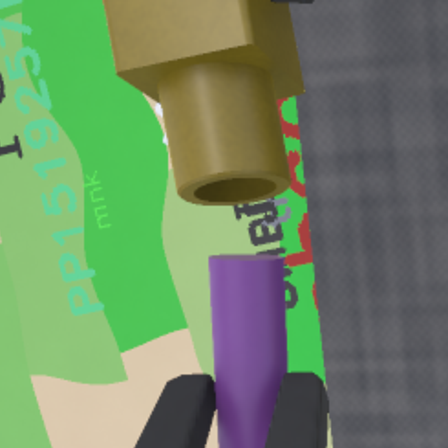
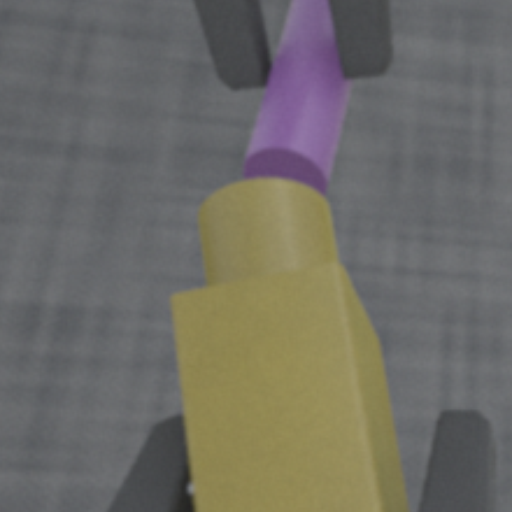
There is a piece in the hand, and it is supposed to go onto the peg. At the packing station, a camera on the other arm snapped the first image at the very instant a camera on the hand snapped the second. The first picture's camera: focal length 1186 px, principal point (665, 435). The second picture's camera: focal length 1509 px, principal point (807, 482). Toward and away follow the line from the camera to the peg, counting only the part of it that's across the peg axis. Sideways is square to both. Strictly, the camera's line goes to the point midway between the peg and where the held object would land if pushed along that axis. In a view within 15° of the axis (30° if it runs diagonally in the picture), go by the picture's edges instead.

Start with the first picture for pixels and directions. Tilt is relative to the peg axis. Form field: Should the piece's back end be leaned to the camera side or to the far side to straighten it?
The back end should be leaned 19° to the camera side.

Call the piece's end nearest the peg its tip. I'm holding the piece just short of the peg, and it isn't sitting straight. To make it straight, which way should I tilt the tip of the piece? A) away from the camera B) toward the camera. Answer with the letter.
A

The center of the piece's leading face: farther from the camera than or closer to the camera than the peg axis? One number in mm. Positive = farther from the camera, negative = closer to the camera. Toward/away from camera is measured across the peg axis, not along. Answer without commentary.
-2

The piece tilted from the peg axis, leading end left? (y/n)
No

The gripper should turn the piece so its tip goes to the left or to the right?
So the tip goes to the left.

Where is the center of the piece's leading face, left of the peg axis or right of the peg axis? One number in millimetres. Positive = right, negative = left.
-1

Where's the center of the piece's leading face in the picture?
(235, 190)

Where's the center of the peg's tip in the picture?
(246, 257)

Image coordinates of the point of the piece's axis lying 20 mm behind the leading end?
(204, 19)

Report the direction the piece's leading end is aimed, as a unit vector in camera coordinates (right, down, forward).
[0.19, 0.98, -0.04]

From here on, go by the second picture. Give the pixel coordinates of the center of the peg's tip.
(285, 179)

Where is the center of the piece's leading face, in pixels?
(264, 213)

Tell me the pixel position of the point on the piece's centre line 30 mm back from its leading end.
(305, 485)

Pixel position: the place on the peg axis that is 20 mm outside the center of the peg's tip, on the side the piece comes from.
(247, 320)

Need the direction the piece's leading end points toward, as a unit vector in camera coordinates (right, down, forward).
[-0.25, -0.90, 0.35]

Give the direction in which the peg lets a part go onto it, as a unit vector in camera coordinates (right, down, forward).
[-0.03, -0.80, 0.60]

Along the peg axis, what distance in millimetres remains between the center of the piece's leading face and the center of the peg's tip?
8 mm

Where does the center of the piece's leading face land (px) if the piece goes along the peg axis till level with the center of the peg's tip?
(278, 161)

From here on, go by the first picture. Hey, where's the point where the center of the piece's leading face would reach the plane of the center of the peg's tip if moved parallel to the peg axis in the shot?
(239, 258)
